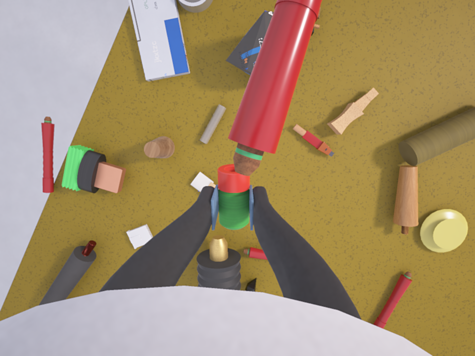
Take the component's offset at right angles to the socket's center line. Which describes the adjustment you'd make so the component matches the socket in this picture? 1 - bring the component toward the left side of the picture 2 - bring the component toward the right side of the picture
1
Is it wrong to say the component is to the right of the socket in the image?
No
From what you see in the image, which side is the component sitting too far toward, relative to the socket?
The right
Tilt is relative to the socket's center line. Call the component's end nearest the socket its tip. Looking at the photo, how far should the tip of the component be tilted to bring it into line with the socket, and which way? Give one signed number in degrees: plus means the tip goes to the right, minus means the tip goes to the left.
18.1°
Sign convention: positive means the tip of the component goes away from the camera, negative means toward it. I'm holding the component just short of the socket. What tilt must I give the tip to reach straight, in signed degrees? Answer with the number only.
8.6
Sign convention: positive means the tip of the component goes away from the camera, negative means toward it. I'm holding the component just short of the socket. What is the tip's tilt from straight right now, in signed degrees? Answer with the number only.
-8.6
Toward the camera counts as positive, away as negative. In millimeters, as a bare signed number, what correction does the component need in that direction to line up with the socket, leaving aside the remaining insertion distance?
-47
